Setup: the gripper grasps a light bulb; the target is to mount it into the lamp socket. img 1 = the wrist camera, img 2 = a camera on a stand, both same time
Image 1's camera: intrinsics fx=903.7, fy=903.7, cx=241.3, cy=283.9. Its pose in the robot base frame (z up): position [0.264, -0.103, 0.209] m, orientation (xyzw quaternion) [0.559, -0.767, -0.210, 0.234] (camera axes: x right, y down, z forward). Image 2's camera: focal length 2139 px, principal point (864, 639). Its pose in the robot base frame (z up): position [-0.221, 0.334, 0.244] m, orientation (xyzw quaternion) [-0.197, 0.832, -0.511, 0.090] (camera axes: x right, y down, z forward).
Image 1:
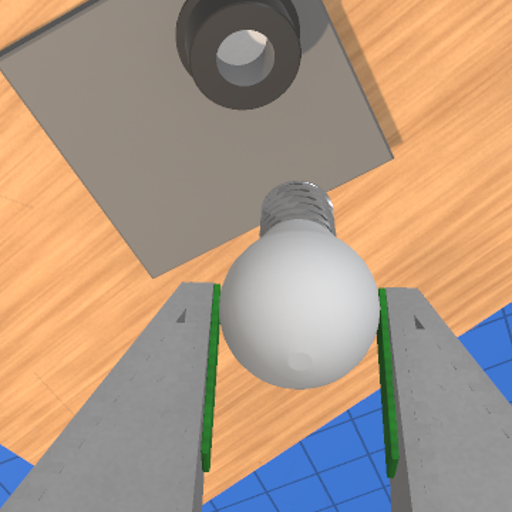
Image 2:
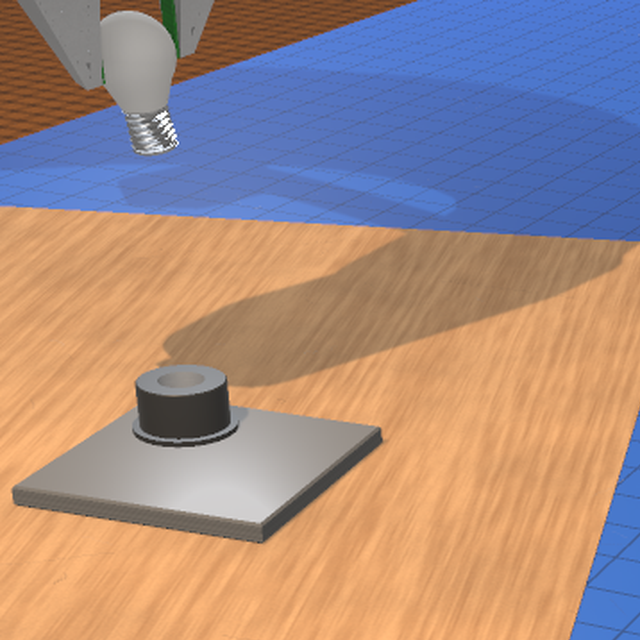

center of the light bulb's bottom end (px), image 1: (297, 210)
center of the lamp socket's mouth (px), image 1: (245, 58)
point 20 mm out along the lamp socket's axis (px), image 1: (258, 96)
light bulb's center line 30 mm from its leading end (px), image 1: (299, 328)
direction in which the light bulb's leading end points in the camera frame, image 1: [0.04, -0.59, 0.80]
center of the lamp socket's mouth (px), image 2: (181, 379)
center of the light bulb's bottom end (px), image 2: (155, 148)
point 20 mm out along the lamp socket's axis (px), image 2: (174, 312)
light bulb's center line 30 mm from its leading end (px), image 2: (128, 38)
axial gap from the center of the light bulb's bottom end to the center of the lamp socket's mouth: 65.8 mm
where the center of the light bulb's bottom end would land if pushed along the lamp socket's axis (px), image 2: (179, 379)
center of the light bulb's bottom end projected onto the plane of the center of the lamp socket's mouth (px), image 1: (245, 54)
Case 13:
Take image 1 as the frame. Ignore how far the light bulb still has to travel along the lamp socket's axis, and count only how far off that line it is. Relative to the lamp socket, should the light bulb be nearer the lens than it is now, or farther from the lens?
Farther
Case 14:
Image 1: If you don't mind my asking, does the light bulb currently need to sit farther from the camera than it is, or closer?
farther
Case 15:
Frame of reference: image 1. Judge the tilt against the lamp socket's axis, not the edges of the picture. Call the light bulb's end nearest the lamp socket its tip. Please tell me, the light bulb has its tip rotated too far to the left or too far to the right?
Too far to the right.
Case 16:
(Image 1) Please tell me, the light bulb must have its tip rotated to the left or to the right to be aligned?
To the left.
